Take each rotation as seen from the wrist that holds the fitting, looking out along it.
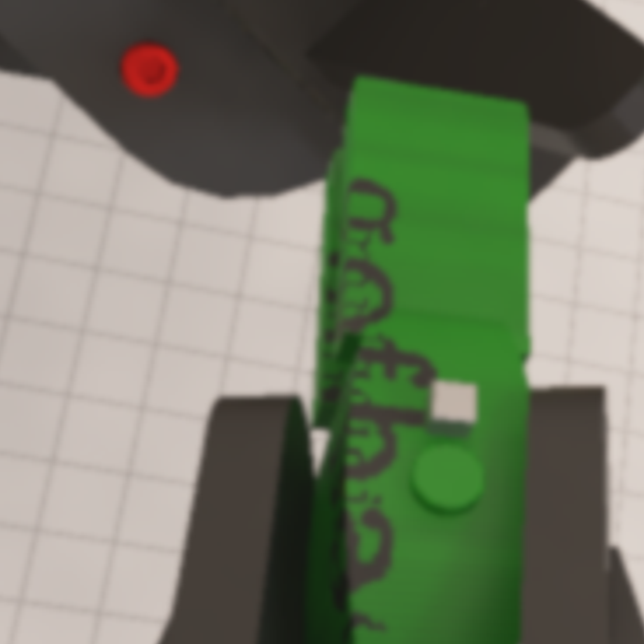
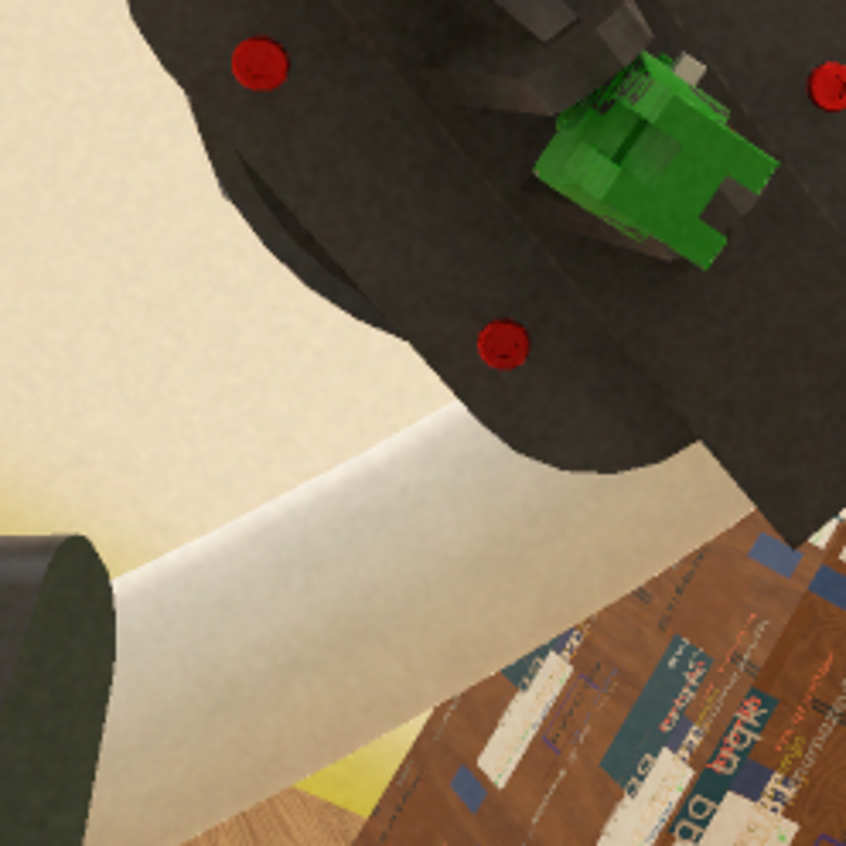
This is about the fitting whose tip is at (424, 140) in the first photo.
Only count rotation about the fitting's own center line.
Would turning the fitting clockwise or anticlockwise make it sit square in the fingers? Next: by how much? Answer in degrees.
18° anticlockwise
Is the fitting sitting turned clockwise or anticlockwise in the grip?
clockwise
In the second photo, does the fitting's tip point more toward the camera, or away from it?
toward
